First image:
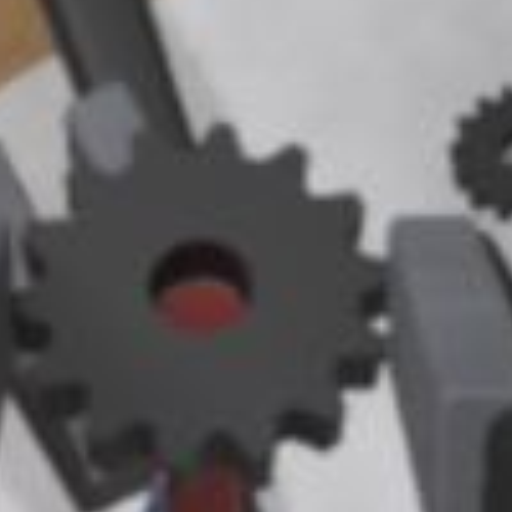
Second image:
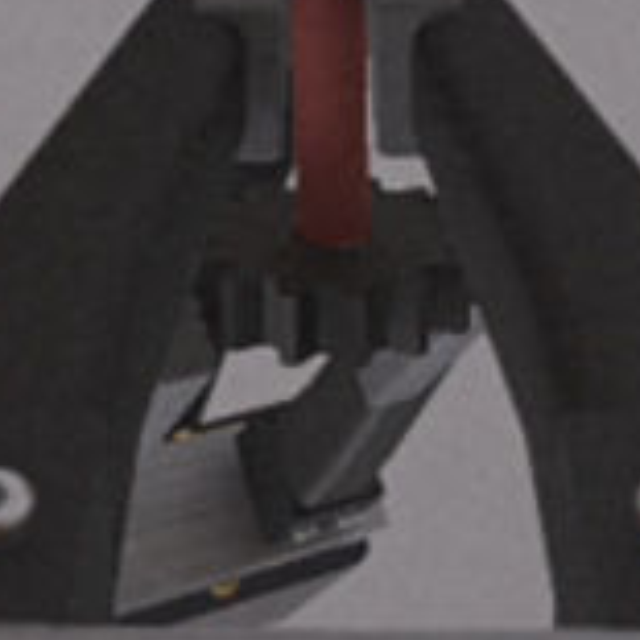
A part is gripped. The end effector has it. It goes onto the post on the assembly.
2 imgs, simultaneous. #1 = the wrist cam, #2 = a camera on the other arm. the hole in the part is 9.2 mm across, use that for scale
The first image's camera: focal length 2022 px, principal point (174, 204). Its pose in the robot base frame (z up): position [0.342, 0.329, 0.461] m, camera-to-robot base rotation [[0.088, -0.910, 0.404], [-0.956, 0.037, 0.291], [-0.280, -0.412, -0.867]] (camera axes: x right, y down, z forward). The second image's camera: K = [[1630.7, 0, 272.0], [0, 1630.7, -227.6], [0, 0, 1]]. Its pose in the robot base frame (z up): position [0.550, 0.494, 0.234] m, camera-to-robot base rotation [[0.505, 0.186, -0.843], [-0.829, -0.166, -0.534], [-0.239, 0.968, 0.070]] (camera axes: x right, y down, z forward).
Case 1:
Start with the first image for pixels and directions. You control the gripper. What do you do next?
It's lined up and straight, so push it straight on.
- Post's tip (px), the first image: (201, 324)
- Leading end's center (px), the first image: (201, 324)
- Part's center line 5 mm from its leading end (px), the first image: (201, 300)
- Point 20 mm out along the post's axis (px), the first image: (201, 221)
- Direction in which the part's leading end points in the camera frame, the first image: [0.01, 0.48, 0.88]
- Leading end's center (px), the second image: (332, 231)
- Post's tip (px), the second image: (332, 230)
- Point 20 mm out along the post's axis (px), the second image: (336, 394)
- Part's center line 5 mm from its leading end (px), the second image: (333, 272)
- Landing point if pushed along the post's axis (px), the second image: (332, 230)
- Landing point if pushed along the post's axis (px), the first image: (201, 325)
